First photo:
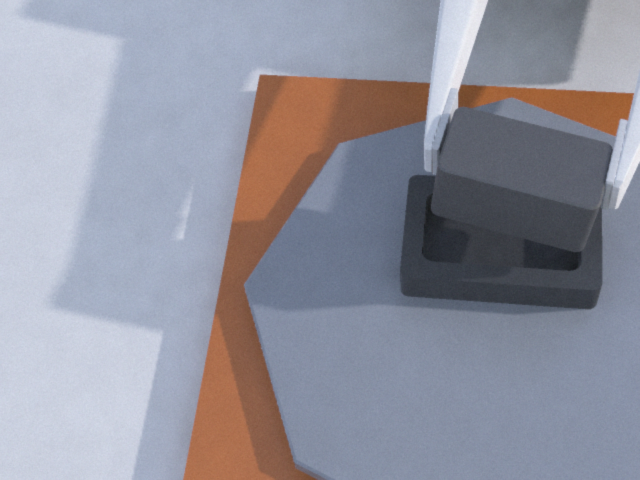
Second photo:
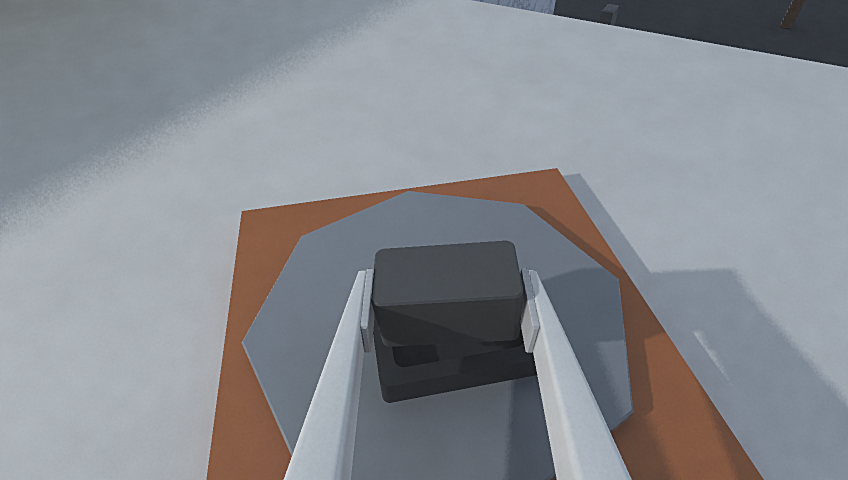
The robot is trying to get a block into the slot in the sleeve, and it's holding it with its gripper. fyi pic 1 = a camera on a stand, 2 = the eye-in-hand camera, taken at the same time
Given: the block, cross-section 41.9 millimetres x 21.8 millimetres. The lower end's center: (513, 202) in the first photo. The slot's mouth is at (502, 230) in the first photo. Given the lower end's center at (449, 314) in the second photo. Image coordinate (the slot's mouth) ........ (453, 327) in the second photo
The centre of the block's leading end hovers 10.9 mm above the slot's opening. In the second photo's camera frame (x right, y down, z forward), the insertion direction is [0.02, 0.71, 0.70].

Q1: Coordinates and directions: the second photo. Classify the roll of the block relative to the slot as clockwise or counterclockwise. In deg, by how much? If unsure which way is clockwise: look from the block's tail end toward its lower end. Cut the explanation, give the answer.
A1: Clockwise, 11°

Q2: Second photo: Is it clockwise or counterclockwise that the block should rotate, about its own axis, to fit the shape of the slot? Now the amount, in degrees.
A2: Counterclockwise, 11°

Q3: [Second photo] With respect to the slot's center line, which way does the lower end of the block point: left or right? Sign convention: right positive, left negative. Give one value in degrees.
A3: 4

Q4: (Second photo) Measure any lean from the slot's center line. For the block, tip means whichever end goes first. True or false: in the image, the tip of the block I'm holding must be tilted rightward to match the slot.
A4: False

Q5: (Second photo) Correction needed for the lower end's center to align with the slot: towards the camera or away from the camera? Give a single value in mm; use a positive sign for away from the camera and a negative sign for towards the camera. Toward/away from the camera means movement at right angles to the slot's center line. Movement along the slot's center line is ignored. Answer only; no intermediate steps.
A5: 2.8

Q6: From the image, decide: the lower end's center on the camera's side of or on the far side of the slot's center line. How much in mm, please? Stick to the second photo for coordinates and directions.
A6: Camera's side, 2.8 mm

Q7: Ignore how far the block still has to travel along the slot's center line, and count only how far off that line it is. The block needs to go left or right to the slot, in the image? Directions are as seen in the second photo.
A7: Right

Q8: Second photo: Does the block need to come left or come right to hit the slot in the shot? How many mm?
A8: Right, 1.6 mm

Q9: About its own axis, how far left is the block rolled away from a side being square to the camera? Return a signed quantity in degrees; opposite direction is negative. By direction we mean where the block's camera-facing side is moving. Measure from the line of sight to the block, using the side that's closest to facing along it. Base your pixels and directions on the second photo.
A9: 2
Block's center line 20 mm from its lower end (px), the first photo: (525, 159)
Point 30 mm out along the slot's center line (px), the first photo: (509, 167)
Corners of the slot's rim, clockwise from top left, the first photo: (427, 191), (581, 200), (581, 271), (421, 260)
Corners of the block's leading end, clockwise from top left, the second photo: (387, 293), (509, 285), (518, 339), (384, 346)
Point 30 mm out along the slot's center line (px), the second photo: (456, 268)
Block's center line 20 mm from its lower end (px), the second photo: (445, 274)
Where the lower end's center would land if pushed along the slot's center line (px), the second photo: (448, 334)
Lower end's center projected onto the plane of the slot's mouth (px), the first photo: (510, 223)

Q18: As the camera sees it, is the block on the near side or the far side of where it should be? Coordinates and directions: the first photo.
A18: the far side
